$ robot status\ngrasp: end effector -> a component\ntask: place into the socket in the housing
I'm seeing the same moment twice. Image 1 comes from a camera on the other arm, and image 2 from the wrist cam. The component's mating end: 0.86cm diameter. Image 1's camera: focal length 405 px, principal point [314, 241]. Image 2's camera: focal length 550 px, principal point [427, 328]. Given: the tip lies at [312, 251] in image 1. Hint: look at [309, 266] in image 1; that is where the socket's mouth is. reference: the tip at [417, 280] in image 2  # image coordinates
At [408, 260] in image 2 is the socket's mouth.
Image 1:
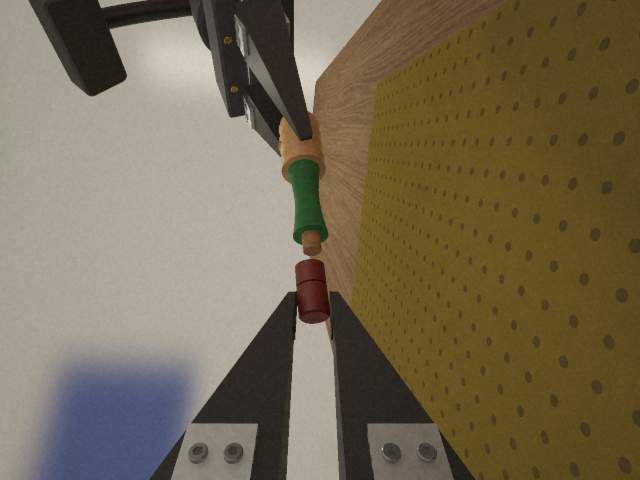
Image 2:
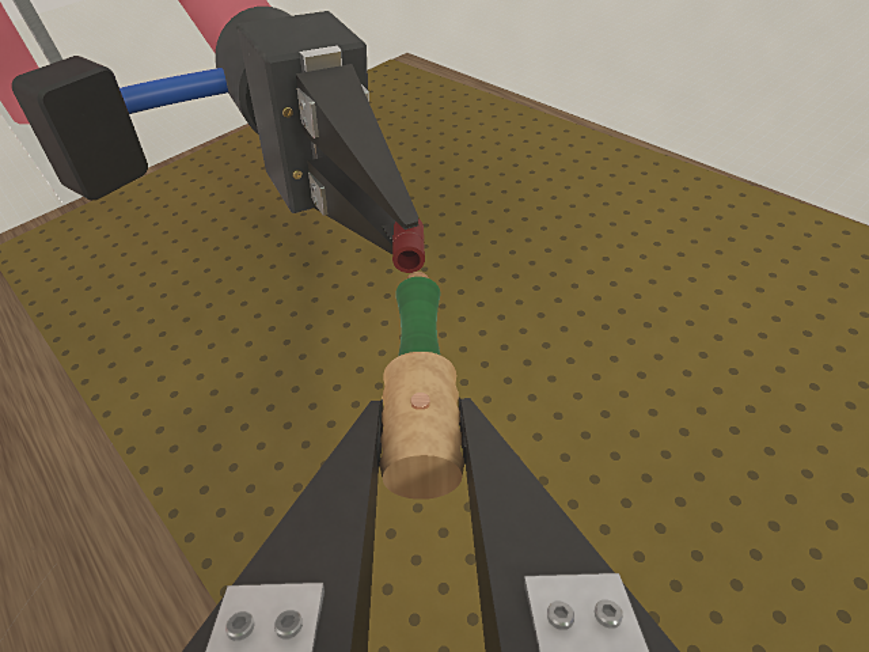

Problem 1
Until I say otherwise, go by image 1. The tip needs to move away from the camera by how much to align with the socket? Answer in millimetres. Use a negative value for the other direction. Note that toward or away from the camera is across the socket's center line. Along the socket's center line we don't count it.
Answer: -3.5
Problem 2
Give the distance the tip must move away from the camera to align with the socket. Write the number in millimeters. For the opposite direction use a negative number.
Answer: -3.5
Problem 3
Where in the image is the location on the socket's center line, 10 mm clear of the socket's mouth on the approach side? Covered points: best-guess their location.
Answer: [307, 247]
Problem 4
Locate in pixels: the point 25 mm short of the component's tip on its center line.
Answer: [307, 208]
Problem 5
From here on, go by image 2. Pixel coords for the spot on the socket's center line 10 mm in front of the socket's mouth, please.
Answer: [408, 275]
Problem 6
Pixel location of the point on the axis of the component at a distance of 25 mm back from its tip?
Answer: [418, 323]
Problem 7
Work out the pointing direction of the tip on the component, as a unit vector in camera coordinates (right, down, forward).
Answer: [-0.03, -0.68, 0.74]
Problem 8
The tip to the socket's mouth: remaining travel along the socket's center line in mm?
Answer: 10.1 mm
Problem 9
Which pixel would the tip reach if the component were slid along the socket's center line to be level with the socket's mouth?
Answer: [417, 264]
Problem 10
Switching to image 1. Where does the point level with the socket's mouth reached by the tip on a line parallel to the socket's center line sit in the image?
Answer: [314, 270]
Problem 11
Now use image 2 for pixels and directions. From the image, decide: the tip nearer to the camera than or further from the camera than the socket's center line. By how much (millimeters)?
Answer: 2.2 mm further
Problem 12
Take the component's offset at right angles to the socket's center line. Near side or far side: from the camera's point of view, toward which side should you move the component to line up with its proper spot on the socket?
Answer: Near side
